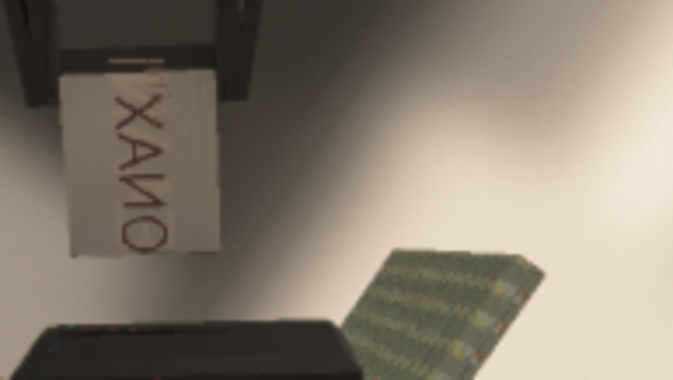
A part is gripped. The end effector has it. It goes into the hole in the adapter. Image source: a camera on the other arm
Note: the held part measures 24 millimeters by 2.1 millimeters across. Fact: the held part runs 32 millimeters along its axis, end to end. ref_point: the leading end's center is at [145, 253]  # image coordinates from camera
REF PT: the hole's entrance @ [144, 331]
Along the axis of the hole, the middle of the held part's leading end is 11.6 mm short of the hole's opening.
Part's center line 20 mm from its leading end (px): [139, 126]
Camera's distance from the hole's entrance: 19.0 cm
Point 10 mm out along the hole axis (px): [141, 268]
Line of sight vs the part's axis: 80.9 deg
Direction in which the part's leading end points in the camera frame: [0.04, 0.96, 0.27]
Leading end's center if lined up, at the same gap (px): [141, 258]
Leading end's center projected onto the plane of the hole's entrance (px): [148, 325]
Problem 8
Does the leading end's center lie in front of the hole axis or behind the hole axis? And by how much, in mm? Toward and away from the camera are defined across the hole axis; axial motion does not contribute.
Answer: Hard to tell from this view: somewhere between 2.0 mm behind and 14.0 mm behind. A closer look or another angle would help.
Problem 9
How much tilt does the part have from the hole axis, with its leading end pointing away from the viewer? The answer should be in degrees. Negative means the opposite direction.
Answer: 1.5
